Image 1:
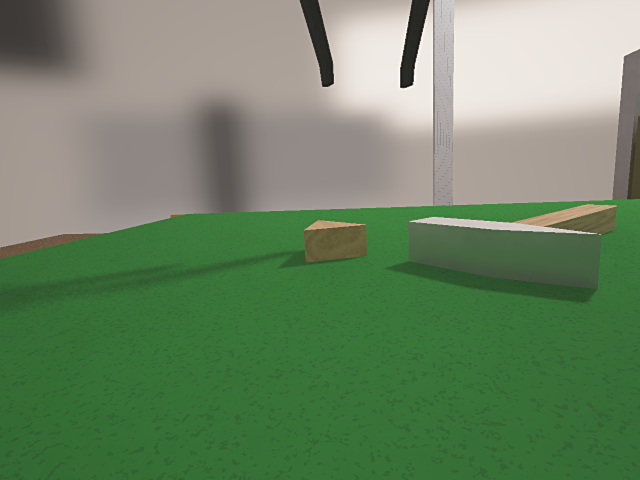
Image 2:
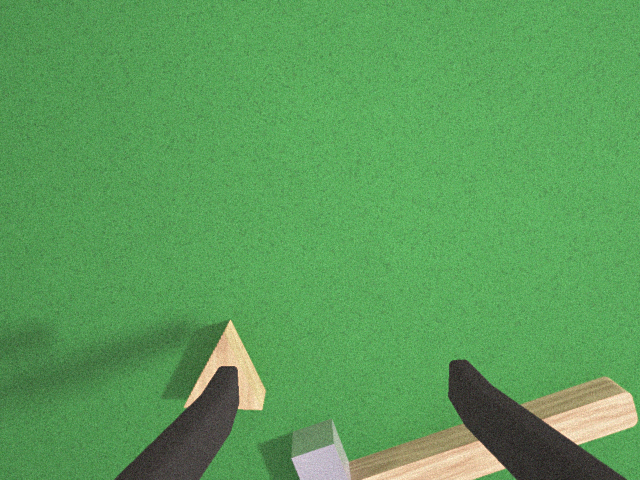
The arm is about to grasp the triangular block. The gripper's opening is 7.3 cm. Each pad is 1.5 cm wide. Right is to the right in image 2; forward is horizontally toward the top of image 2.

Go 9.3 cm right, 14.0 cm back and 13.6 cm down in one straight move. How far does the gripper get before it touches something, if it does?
About 19.1 cm
